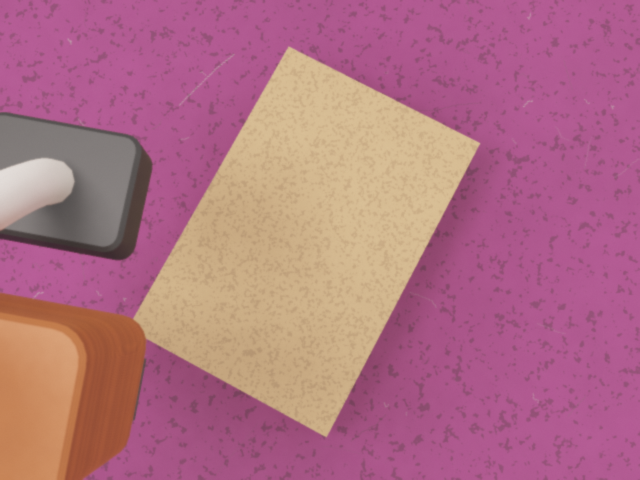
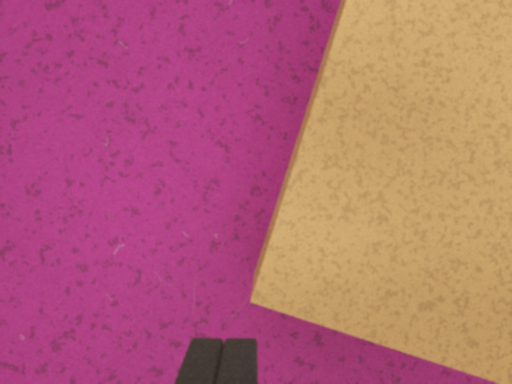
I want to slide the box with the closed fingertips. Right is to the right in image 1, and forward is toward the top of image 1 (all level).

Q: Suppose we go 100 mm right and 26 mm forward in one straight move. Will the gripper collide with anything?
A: No.
